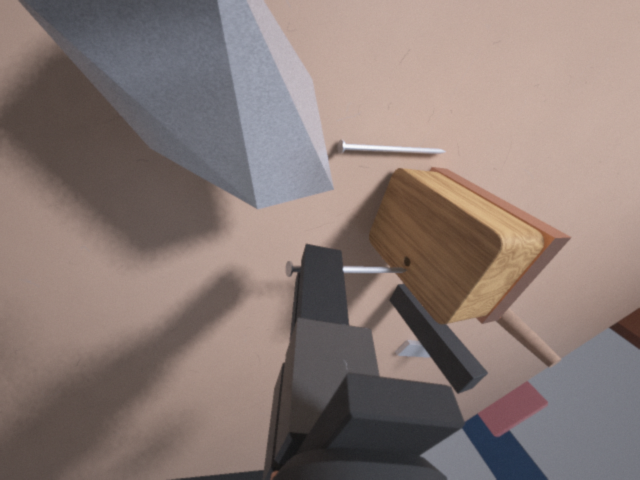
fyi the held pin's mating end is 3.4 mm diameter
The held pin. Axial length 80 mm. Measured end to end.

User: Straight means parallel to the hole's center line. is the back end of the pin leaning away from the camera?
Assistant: no

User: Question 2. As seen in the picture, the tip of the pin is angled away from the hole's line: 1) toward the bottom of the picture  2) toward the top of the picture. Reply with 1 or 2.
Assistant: 1

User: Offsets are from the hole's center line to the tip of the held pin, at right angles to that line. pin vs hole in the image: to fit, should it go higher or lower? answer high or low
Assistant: high

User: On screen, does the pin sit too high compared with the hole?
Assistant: No

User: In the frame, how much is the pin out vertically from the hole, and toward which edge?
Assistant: 5 mm, toward the bottom edge
